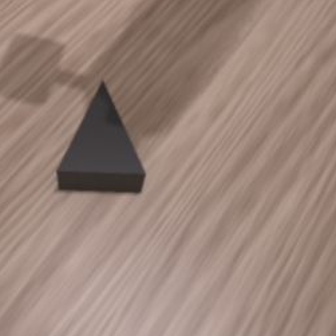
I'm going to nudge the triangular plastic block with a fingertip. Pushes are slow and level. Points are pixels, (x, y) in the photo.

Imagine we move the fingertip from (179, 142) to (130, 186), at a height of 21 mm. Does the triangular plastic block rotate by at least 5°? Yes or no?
Yes
